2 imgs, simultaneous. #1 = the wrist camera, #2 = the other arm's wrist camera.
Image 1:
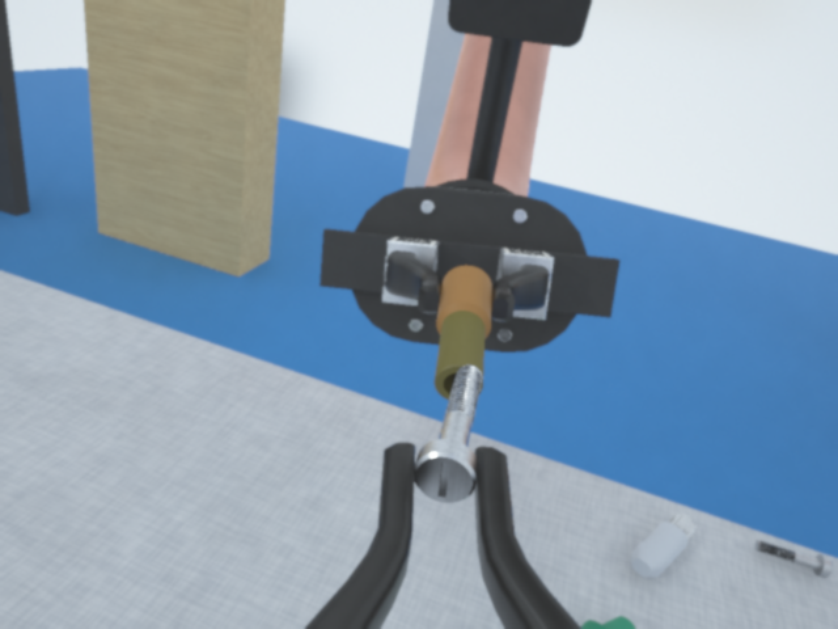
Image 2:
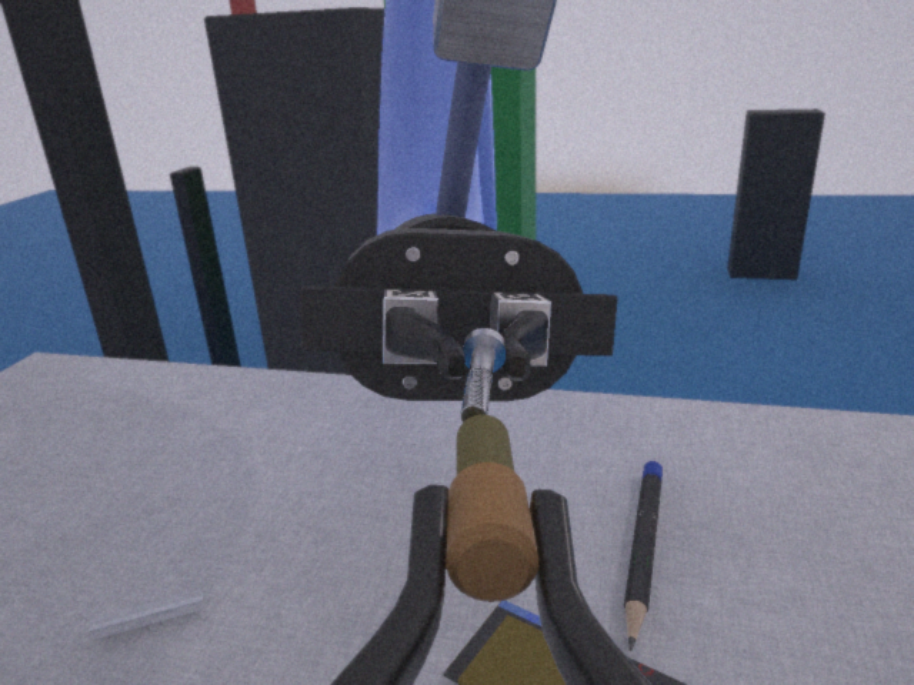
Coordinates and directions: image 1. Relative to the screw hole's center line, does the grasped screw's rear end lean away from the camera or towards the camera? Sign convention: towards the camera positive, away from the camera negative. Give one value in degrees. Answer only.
7
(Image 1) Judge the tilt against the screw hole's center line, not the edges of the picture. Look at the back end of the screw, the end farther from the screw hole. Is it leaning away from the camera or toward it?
Toward it
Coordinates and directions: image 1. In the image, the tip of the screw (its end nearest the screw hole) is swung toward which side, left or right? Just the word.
right
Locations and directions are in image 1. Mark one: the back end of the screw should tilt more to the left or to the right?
right
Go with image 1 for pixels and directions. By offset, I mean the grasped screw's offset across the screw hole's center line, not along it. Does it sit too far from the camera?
No.
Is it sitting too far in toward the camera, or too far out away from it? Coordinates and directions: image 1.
Too far in toward the camera
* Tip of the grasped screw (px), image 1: (469, 375)
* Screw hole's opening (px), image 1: (458, 385)
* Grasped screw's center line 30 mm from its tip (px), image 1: (449, 458)
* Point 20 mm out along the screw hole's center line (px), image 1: (453, 446)
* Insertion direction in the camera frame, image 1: [0.11, -0.54, 0.83]
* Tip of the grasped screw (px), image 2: (473, 417)
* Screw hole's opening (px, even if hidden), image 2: (482, 437)
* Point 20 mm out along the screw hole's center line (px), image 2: (479, 402)
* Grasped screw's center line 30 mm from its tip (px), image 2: (483, 357)
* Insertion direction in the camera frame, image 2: [0.00, 0.31, -0.95]
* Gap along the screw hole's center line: 1.4 mm
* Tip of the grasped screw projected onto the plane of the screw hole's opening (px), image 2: (473, 419)
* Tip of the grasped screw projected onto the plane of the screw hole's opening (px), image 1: (469, 371)
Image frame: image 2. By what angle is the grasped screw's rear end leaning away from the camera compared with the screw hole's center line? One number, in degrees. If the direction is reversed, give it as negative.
-6
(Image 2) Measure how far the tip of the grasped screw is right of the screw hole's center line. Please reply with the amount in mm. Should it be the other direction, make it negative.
-1.7
